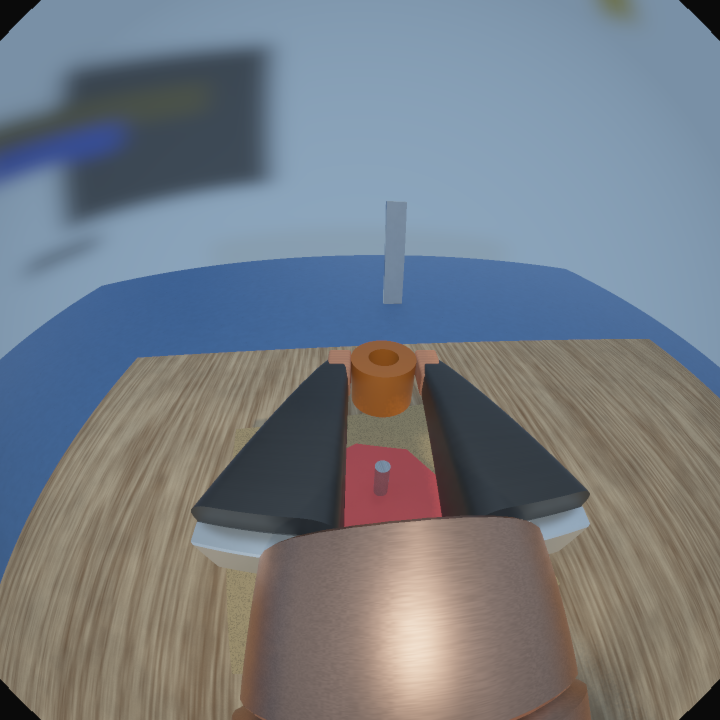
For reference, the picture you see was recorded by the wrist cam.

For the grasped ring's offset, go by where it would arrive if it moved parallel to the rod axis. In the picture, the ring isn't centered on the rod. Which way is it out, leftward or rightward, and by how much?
Leftward, 3 mm

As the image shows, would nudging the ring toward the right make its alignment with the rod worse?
No

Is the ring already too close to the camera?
Yes

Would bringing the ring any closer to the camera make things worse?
Yes

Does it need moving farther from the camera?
Yes.
